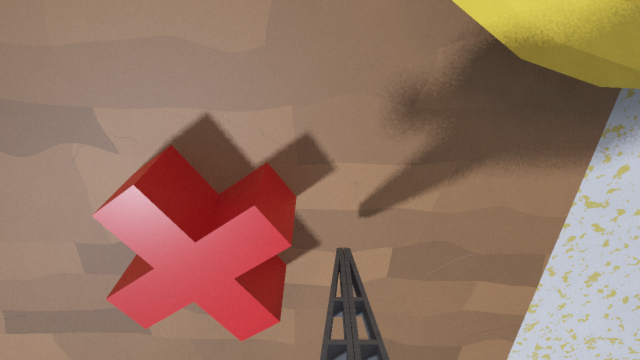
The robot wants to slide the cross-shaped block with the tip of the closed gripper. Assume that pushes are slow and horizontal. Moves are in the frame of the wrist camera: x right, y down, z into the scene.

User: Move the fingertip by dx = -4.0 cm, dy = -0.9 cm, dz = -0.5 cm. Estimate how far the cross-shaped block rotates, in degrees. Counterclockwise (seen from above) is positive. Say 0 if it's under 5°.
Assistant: 16

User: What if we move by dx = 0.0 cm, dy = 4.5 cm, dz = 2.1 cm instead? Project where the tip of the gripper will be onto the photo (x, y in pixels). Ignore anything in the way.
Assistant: [340, 340]

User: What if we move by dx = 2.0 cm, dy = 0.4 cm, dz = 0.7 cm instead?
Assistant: [388, 259]
